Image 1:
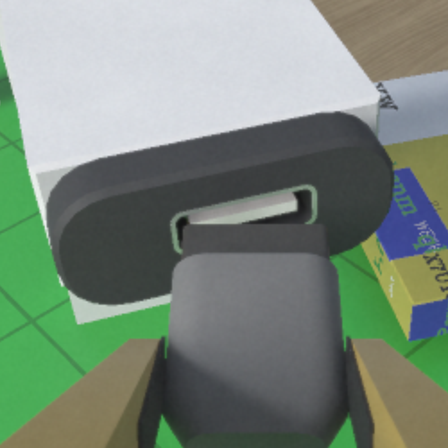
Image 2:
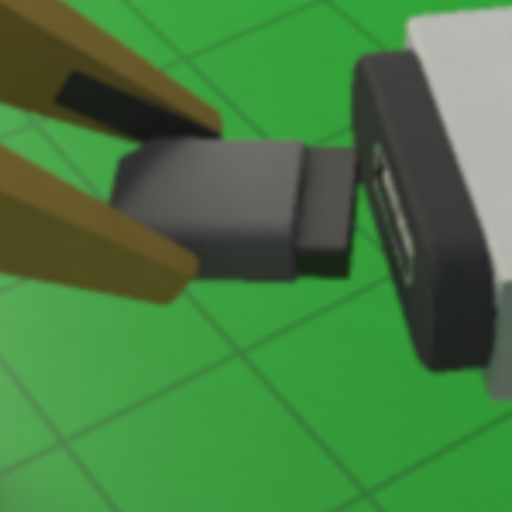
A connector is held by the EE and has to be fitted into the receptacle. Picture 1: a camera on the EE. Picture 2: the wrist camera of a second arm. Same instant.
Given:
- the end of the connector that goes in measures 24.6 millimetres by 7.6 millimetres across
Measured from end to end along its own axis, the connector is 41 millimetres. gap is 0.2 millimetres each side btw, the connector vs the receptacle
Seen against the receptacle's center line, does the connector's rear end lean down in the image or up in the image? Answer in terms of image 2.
up
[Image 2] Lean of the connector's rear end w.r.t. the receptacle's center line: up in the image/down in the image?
up
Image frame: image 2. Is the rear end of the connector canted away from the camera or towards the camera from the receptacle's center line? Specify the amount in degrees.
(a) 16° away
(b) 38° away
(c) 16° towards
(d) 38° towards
a
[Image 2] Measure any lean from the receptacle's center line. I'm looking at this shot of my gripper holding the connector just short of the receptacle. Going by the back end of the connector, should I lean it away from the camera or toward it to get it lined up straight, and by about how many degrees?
Toward the camera, 16°
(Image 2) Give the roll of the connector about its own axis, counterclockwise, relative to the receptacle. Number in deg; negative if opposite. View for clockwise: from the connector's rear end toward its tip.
-2
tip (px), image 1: [255, 238]
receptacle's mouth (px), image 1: [245, 219]
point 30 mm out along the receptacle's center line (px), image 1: [298, 338]
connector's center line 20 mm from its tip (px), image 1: [255, 332]
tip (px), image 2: [354, 212]
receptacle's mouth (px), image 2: [392, 212]
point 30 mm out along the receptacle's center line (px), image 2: [214, 231]
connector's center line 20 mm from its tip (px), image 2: [235, 209]
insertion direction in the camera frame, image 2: [0.99, -0.10, 0.06]
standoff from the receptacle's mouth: 6.5 mm
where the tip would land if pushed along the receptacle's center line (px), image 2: [393, 208]
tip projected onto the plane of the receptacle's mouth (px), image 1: [245, 215]
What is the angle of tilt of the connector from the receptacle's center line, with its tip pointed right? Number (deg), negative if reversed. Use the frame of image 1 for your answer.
18
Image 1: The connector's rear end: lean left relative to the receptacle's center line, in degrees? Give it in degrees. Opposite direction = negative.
18
